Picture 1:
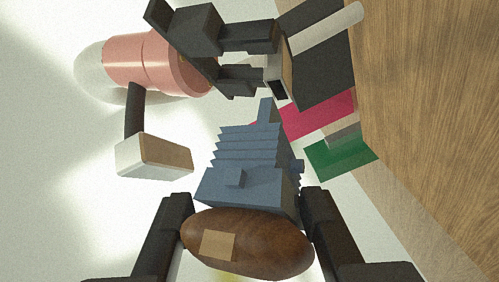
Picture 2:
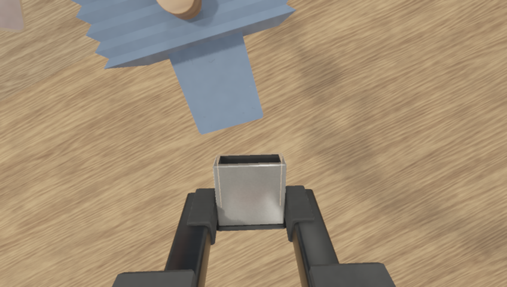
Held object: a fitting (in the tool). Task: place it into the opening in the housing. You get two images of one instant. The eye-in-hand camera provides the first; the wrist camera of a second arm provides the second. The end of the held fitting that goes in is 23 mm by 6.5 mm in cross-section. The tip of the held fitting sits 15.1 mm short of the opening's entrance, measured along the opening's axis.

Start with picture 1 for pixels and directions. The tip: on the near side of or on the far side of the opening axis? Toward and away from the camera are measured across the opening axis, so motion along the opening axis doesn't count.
Near side
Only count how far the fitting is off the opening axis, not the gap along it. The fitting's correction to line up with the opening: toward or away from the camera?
Away
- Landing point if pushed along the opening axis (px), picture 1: (273, 86)
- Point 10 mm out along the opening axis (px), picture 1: (278, 106)
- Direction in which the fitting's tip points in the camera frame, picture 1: [0.17, -0.87, 0.47]
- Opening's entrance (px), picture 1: (278, 90)
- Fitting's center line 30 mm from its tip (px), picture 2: (202, 32)
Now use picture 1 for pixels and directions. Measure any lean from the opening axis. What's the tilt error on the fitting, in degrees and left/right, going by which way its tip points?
5° right
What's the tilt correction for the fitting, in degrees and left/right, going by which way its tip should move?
5° left
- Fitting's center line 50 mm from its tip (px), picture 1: (260, 198)
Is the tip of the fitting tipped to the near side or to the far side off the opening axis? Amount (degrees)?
Far side, 13°
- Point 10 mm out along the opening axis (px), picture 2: (248, 135)
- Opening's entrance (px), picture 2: (249, 159)
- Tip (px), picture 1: (272, 110)
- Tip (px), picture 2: (232, 123)
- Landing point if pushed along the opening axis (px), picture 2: (234, 161)
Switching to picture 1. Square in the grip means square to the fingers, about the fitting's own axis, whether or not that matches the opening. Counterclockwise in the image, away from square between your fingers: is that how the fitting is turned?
Yes
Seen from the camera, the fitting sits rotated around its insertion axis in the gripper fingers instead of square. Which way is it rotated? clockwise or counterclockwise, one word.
counterclockwise
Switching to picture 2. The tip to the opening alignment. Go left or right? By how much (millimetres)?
Right, 6.0 mm
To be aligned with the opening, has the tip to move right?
Yes
